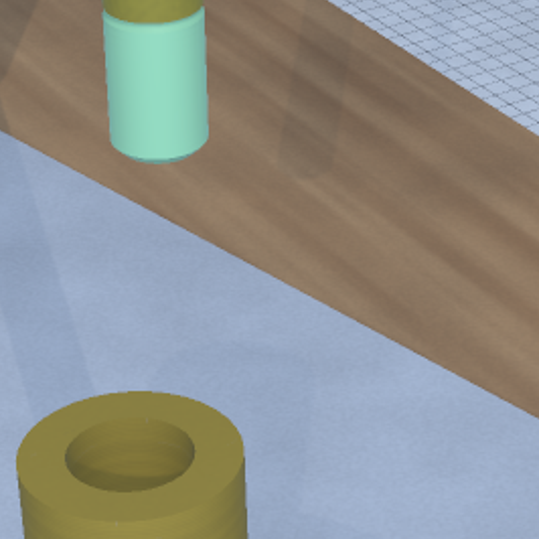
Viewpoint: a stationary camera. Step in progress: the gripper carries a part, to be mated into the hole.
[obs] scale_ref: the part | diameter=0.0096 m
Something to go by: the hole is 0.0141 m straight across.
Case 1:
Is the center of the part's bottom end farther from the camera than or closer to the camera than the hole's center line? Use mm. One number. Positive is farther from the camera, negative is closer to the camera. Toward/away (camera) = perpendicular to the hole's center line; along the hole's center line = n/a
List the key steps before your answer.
Leading end at (159, 145), hole at (130, 454)
Gap along the axis ≈ 37.8 mm
Pushed straight in, it lands at (178, 461)
Its miss has a component of 10.4 px closer to the camera
Scale that way ≈ 5.29 px/mm
Offset = 10.4 / 5.29 = 2.0 mm
Final answer: -2.0
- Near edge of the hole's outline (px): (132, 491)
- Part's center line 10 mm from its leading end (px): (155, 51)
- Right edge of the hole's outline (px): (195, 449)
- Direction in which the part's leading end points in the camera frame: [0.02, 0.80, 0.60]
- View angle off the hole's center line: 55 degrees
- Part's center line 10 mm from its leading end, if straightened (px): (154, 50)
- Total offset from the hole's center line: 5.6 mm
